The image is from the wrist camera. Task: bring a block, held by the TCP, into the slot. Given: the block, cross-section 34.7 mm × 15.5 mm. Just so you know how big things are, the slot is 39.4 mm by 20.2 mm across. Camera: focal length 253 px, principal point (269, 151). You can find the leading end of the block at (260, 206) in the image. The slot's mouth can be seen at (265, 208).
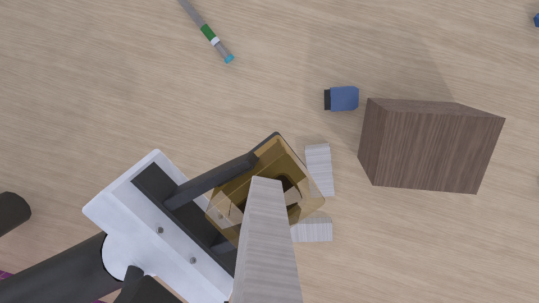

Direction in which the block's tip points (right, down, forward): [-0.03, -0.30, 0.95]
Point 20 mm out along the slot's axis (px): (267, 229)
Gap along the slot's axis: 1 mm
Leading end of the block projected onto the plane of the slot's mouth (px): (260, 205)
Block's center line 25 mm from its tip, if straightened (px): (261, 233)

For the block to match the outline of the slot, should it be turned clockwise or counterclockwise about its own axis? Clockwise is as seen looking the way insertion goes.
Clockwise

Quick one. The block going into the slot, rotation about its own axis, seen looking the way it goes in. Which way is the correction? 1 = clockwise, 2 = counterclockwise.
1

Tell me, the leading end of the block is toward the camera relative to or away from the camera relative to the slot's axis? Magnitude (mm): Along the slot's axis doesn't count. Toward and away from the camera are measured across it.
2 mm toward

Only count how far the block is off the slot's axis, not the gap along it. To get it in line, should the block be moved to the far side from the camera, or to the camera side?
To the far side from the camera, 2 mm.

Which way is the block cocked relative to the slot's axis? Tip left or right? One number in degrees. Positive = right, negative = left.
2

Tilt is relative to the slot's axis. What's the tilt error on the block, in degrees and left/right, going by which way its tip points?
2° right

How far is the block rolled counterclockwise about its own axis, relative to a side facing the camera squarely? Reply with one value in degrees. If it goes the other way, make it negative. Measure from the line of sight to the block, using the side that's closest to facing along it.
-12

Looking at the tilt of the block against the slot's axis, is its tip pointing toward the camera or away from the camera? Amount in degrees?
1° toward
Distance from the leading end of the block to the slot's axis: 4 mm
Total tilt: 2°
